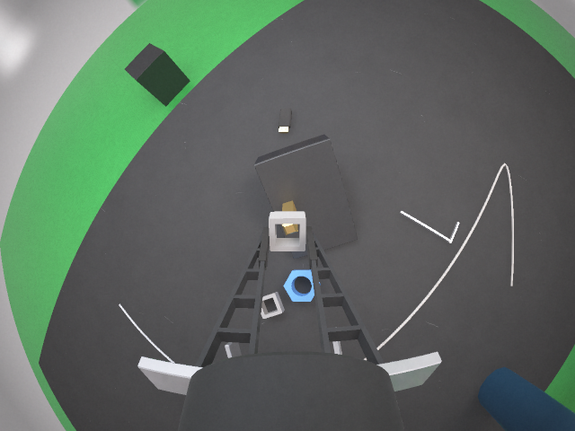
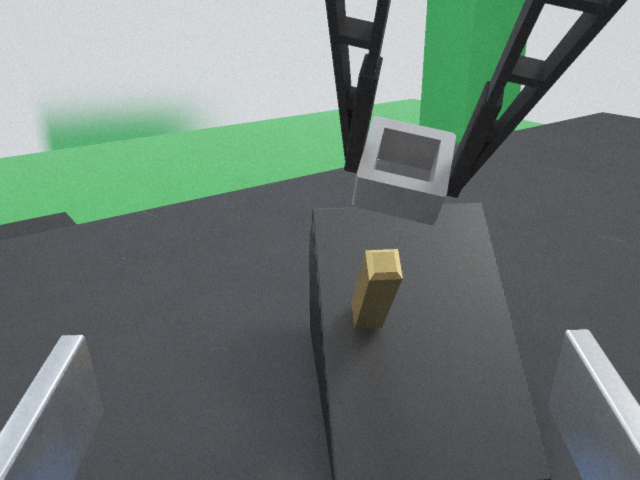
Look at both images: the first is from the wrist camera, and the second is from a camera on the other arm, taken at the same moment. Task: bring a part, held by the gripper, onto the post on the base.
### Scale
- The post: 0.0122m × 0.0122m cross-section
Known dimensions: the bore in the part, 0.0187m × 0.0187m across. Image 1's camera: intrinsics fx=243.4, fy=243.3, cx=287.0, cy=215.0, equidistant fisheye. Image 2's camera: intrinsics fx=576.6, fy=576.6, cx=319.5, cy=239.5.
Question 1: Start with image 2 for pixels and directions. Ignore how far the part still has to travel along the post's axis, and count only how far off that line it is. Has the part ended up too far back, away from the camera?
Yes

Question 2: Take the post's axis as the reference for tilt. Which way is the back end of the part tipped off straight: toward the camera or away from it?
The back end is tipped away from the camera.

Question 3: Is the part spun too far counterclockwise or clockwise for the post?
Clockwise

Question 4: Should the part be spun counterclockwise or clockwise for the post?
Counterclockwise

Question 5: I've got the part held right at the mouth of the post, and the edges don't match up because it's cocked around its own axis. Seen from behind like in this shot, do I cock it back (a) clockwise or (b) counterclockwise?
b
